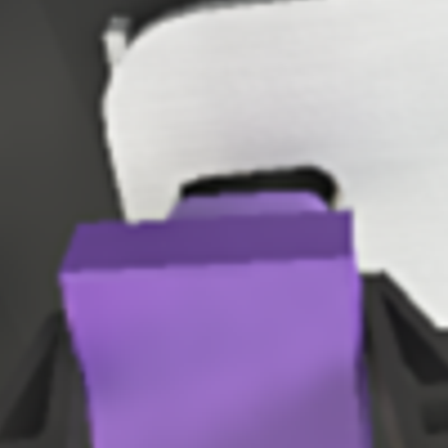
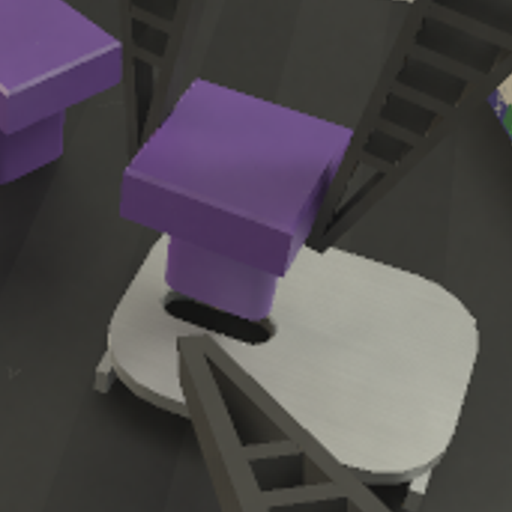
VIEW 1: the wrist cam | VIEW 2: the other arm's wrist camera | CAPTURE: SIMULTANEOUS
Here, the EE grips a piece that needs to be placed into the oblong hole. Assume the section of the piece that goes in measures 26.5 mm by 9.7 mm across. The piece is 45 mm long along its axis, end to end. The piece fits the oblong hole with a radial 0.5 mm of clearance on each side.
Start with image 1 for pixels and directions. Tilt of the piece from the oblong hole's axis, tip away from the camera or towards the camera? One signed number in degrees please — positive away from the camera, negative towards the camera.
0
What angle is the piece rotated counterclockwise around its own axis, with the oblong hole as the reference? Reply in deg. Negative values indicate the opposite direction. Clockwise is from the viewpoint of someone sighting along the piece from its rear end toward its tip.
-3
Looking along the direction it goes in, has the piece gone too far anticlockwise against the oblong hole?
No
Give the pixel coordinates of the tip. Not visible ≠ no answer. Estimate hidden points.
(247, 217)
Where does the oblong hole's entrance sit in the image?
(256, 201)
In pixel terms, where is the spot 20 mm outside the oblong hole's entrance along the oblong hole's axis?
(247, 264)
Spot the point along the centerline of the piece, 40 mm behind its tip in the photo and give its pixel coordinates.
(225, 366)
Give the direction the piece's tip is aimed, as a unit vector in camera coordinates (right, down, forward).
[0.05, -0.43, 0.90]
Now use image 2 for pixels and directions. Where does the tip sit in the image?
(217, 294)
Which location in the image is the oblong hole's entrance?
(218, 313)
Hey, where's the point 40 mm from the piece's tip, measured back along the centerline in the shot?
(238, 167)
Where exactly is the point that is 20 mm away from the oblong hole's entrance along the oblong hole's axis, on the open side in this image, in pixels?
(227, 255)
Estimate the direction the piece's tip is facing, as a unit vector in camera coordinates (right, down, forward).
[-0.02, 0.73, 0.68]
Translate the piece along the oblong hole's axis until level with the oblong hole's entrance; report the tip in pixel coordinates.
(214, 311)
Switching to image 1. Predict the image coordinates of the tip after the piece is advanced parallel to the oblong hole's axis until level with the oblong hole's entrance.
(250, 199)
